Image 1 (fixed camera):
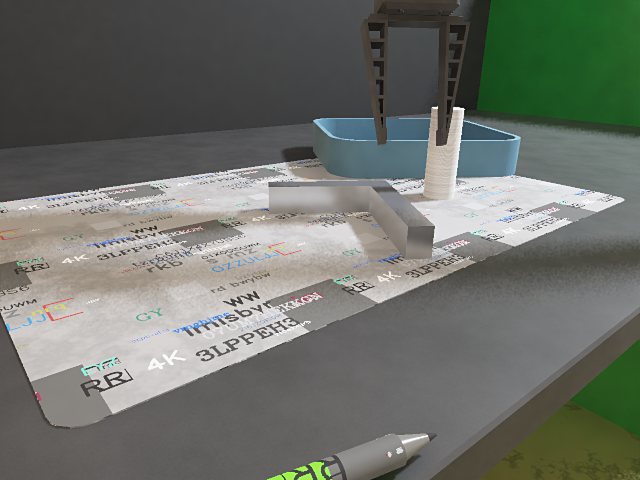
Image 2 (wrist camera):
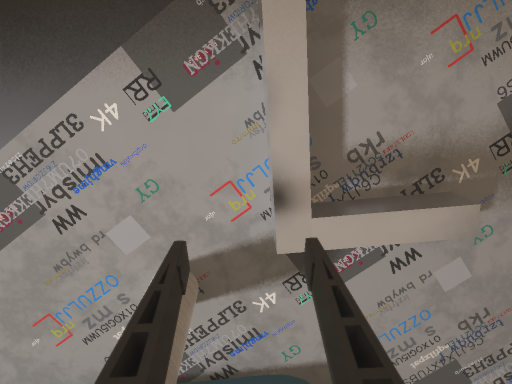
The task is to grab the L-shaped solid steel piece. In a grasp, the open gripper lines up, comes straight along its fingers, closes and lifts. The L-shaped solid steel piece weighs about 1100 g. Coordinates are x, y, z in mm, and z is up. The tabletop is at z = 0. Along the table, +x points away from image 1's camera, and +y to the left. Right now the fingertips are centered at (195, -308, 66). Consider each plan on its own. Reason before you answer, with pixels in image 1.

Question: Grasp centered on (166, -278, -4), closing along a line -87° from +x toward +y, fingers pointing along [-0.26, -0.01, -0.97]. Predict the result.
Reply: Open fingertips: (352, 223) and (406, 223)
Their height above the table: -4 mm
Way in: a finger hits the table at (406, 216).
Answer: A finger hits the table on the way in.

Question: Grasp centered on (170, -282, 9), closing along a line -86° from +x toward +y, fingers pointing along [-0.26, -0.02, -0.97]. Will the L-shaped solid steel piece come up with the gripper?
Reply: Open fingertips: (356, 210) and (411, 210)
Their height above the table: 9 mm
Way in: clear.
The fingers overlap it by 21 mm from their tips.
Width at the pads: 22 mm
Once gripped, the pads press on it head-on.
Weight: about 1100 g
Center of mass: (361, 206)
The pads can hold that.
Answer: Yes.
